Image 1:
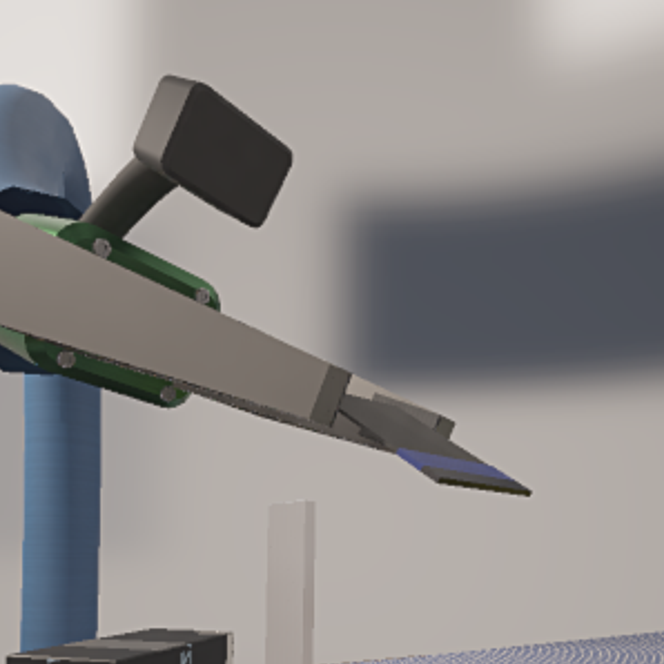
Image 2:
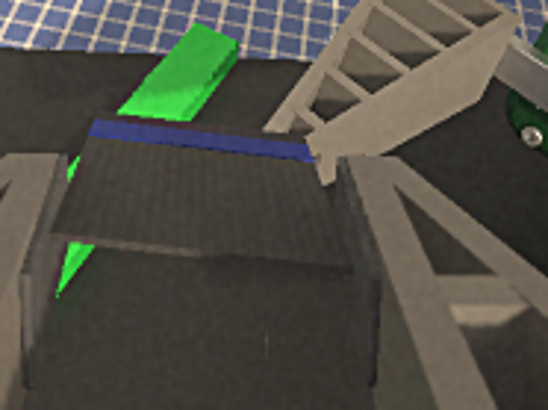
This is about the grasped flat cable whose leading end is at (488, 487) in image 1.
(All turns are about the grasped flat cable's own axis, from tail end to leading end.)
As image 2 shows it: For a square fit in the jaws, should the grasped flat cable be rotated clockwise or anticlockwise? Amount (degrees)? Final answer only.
Anticlockwise, 7 degrees

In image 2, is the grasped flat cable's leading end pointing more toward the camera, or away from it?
Away

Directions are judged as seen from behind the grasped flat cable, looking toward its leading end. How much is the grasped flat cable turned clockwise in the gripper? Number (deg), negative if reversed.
7

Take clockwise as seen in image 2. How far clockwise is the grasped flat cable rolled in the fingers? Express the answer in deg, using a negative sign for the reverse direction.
7
